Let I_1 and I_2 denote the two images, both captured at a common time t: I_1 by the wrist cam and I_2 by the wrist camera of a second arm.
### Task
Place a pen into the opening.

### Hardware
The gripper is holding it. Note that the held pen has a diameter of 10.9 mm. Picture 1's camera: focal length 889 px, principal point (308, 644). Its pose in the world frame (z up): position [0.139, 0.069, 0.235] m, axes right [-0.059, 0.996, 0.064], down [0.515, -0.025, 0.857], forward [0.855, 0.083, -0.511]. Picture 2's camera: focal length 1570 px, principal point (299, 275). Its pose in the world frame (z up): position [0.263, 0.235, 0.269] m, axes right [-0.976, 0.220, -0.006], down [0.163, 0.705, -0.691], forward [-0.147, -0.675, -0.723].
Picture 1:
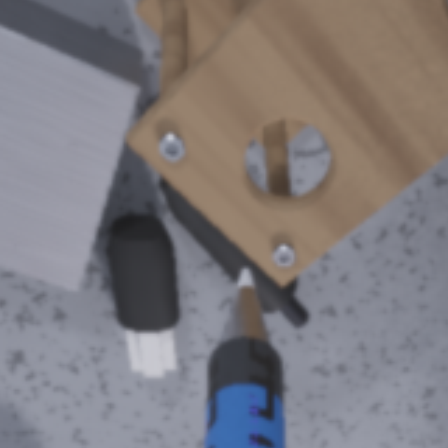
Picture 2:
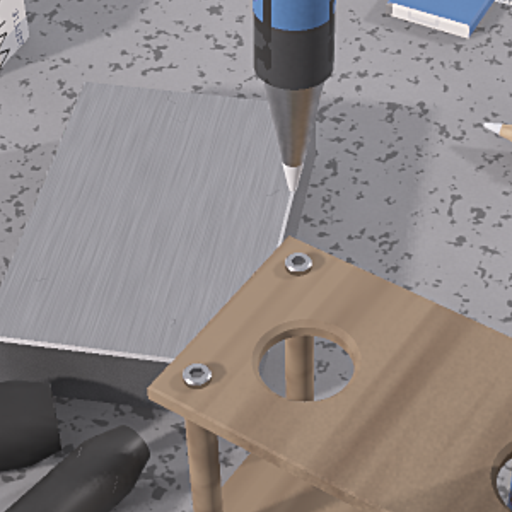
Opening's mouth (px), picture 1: (288, 165)
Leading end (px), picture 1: (246, 271)
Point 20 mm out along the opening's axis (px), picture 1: (294, 237)
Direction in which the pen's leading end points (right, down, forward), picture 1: [-0.03, -0.85, 0.53]
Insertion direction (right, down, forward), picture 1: [-0.06, -0.86, 0.51]
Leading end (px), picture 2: (292, 189)
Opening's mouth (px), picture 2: (306, 359)
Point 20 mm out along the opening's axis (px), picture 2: (305, 270)
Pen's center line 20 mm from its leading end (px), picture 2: (293, 78)
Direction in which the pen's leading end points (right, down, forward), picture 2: [-0.01, 0.72, 0.70]
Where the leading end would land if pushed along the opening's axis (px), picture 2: (294, 321)
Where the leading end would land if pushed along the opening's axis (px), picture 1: (241, 165)
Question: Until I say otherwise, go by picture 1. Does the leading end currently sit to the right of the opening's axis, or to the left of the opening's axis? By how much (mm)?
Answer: 8.2 mm left
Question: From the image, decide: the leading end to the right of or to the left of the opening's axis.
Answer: Left
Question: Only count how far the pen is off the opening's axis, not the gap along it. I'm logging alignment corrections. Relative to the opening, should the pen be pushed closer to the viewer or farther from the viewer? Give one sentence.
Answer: It should be pushed farther from the viewer.
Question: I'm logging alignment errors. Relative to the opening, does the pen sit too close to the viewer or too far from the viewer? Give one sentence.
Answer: It sits too close to the viewer.
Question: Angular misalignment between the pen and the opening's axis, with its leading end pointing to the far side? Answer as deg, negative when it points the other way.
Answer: 1
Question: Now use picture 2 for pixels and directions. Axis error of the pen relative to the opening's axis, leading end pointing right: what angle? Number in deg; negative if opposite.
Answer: -1
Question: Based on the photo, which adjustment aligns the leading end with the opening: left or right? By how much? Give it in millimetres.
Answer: 1.8 mm right
